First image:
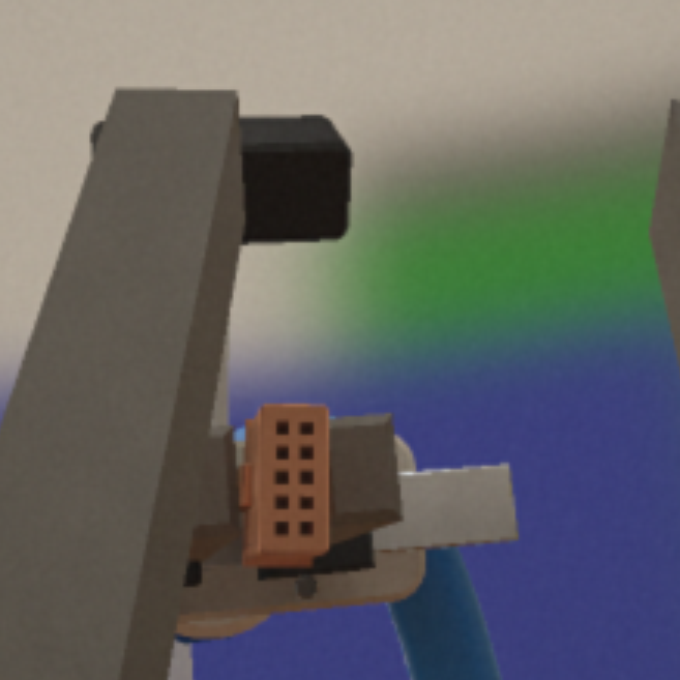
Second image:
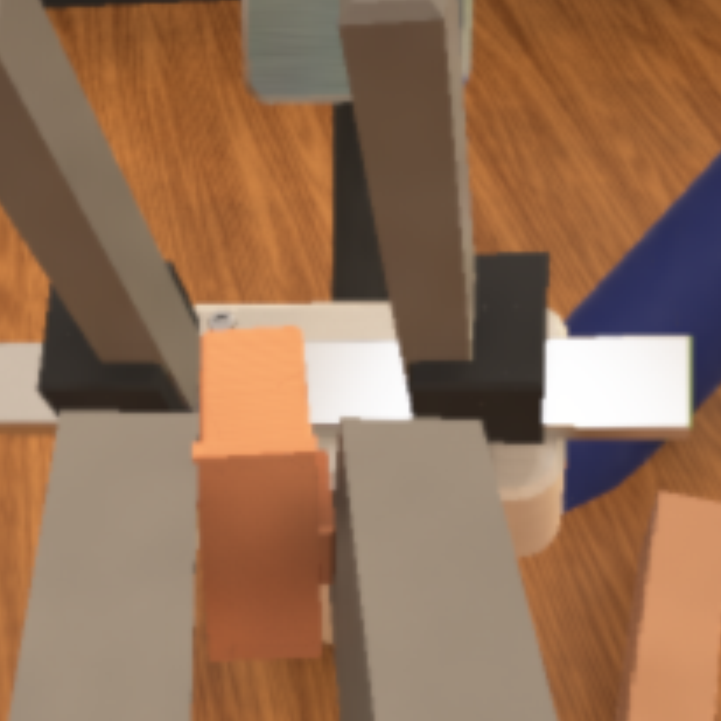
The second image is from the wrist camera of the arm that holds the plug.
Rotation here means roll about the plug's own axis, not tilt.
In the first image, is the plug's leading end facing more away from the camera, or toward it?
toward
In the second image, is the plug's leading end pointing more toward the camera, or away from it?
away
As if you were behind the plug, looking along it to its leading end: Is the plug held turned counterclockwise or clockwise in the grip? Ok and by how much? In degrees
counterclockwise, 5 degrees
